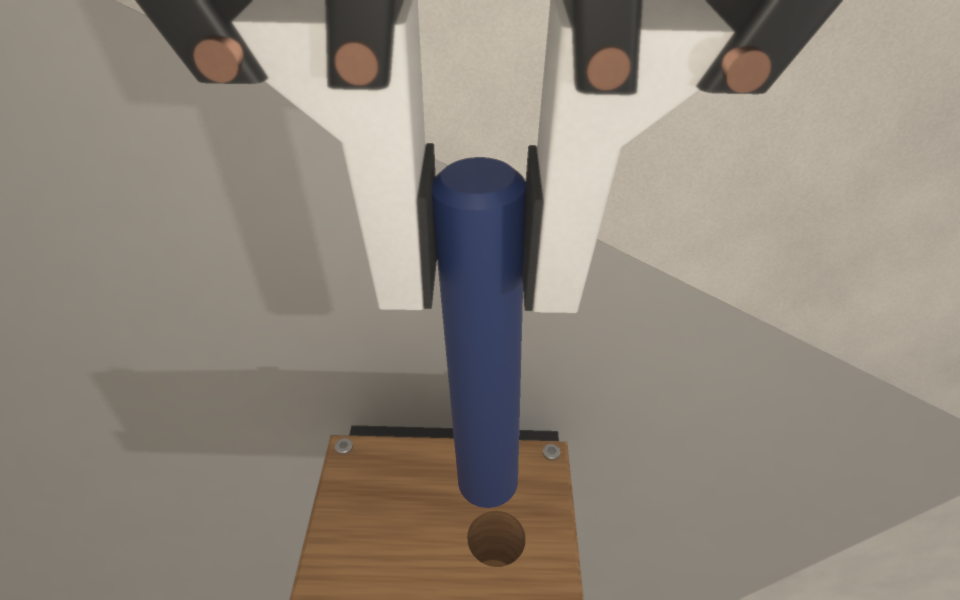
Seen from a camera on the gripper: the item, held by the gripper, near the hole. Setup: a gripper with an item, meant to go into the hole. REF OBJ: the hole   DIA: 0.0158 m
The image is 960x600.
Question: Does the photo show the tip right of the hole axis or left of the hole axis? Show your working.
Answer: Tip at [488, 484], hole at [496, 537]
Gap along the axis ≈ 27.2 mm
Pushed straight in, it lands at [485, 538]
Its miss has a component of 10.7 px left
Scale that way ≈ 3.71 px/mm
Offset = 10.7 / 3.71 = 2.9 mm
Final answer: Left

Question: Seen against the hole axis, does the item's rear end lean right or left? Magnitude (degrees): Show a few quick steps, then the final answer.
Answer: Tip at [488, 484]
50 mm back along its center line: [483, 334]
If it were straight, that would be at [494, 337]
The difference has a component of 12.0 px left
At about 5.44 px/mm, that's 12.0 / 5.44 = 2.2 mm
Its rear end leans asin(2.2 / 50) = 3° that way, so its tip points right
Final answer: 3° left

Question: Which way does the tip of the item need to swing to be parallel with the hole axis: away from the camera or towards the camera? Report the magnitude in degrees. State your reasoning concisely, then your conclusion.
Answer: Tip at [488, 484]
50 mm back along its center line: [483, 334]
If it were straight, that would be at [494, 337]
The difference has a component of 2.1 px away from the camera
At about 3.87 px/mm, that's 2.1 / 3.87 = 0.5 mm
Its rear end leans asin(0.5 / 50) = 1° that way, so its tip points towards the camera
Final answer: 1° away

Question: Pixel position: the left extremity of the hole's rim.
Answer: [467, 535]

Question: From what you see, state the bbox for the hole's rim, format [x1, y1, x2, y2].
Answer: [467, 510, 525, 566]

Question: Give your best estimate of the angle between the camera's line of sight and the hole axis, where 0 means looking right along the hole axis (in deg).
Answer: 27

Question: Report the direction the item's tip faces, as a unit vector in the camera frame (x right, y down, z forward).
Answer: [0.03, 0.75, 0.66]

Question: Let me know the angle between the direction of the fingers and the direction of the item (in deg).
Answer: 3
